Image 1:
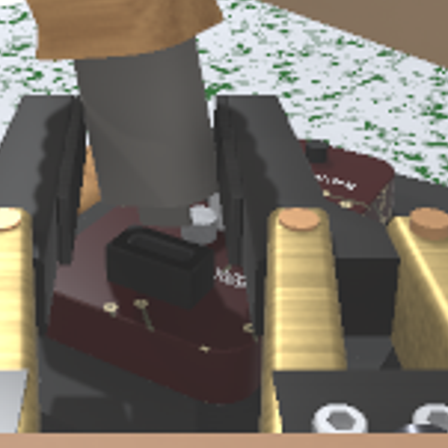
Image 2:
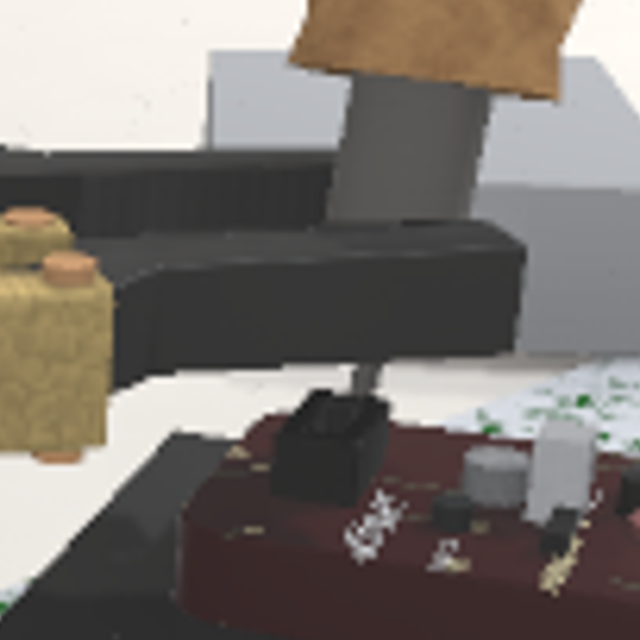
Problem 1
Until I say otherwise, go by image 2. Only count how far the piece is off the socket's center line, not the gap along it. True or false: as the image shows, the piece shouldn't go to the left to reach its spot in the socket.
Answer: False
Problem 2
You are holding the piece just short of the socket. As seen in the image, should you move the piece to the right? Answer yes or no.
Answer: No
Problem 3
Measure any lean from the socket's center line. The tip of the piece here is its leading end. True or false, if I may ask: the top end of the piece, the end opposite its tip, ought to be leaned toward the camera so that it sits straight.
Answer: True
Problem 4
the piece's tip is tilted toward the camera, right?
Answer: yes
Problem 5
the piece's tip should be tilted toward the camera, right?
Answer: no
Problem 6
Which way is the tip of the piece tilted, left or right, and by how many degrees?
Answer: Left, 5 degrees
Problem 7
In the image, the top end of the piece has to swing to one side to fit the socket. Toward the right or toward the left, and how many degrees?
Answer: Toward the left, 5°
